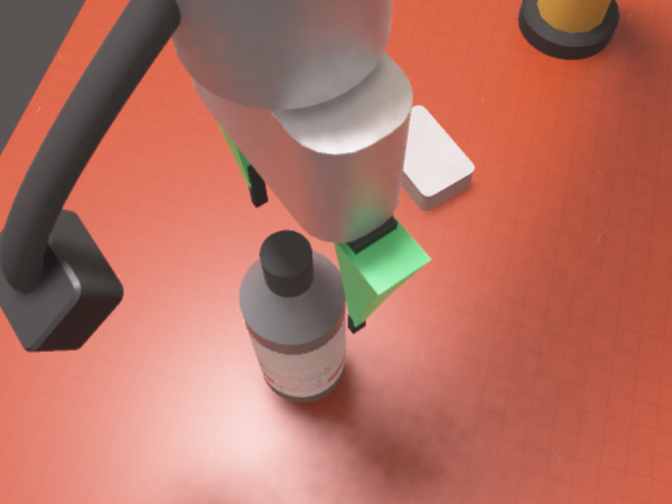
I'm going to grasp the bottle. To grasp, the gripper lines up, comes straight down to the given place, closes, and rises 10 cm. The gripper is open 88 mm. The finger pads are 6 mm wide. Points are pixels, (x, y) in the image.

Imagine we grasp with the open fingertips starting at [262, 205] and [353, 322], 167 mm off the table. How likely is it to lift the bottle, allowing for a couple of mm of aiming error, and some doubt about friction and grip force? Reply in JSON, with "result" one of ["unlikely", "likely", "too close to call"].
{"result": "too close to call"}
